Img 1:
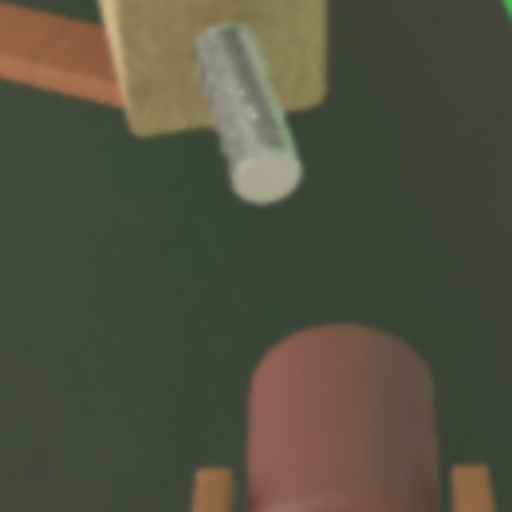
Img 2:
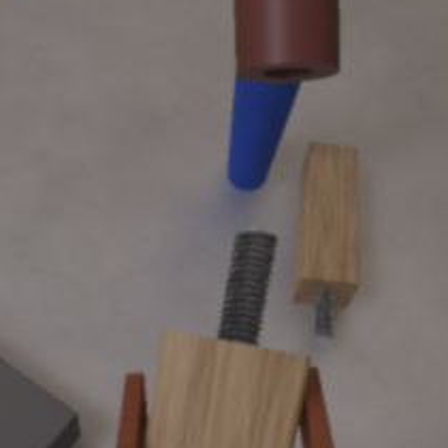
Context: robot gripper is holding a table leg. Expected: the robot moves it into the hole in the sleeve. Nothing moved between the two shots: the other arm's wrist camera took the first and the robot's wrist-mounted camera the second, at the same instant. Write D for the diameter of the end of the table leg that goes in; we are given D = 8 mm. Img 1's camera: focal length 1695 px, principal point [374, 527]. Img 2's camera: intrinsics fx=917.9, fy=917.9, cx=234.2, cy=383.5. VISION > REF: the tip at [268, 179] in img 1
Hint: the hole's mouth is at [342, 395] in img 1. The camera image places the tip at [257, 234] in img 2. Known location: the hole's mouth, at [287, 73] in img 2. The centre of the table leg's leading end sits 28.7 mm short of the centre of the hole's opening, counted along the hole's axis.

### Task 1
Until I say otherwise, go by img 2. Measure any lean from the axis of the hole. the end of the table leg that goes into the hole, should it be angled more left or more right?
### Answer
left
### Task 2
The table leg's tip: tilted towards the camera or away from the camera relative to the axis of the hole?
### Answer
away
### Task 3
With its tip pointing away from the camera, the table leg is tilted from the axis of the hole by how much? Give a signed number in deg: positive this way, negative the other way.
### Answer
15.4
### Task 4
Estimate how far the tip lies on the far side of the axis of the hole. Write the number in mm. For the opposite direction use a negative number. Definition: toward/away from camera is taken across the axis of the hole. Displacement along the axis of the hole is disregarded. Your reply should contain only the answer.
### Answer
-8.3
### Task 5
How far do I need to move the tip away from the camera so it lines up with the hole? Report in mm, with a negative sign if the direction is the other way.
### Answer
8.3
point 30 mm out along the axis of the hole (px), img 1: [339, 220]
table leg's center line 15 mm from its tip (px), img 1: [237, 85]
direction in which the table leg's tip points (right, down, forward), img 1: [0.27, 0.83, -0.49]
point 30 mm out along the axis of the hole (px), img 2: [291, 241]
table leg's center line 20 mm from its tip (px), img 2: [236, 344]
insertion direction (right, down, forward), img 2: [-0.03, -0.99, -0.14]
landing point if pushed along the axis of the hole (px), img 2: [252, 65]
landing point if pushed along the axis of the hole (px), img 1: [262, 346]
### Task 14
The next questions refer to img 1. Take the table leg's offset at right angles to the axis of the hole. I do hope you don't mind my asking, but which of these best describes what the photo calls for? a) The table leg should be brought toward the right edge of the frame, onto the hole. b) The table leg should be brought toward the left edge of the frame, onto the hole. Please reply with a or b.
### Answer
a
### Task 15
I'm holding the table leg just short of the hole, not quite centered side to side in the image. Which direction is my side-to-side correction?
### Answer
Rightward.
